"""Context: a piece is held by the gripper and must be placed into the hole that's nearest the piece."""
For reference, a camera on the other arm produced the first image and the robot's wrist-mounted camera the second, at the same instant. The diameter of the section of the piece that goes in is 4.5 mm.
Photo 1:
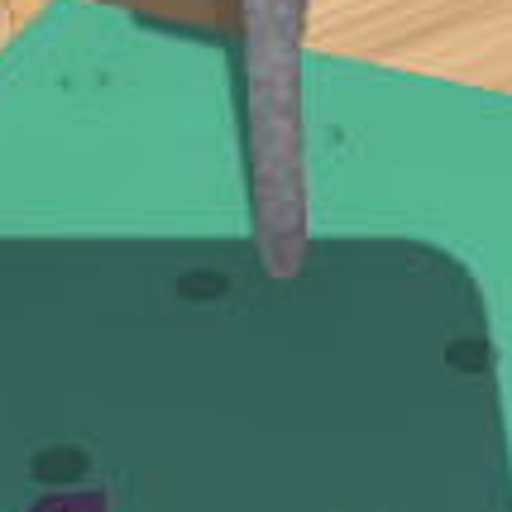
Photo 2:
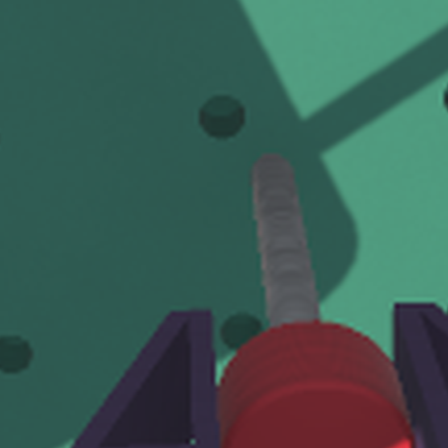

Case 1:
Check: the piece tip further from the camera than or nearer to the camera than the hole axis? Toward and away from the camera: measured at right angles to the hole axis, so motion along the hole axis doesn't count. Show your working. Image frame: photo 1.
Photo 1: tip at (282, 269), hole at (201, 285)
Photo 2: tip at (270, 165), hole at (222, 117)
Let g be the gap along the axis, d the offset away from photo 1's camera, and s the offset to the right in photo 1
s ≈ 7.4 mm
In photo 1 it looks 0.9 mm out along the axis: 0.79 g + 0.61 d - 0.01 s = 0.9
In photo 2 it looks 4.7 mm across the axis (right is positive): 0.89 d + 0.46 s = 4.7
Solving: g = 0.1 mm, d = 1.5 mm
=> further
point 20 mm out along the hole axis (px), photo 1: (187, 95)
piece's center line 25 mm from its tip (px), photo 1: (272, 28)
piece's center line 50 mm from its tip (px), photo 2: (309, 410)
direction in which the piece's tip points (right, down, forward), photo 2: [-0.09, -0.44, 0.89]
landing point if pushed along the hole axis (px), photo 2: (270, 164)
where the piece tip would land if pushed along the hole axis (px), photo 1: (283, 271)
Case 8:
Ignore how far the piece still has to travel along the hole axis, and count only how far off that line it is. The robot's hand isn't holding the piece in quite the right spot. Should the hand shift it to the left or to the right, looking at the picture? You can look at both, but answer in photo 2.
It should shift it to the left.
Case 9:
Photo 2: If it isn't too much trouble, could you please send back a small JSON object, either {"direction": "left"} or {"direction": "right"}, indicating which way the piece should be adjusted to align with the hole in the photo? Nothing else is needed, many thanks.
{"direction": "left"}
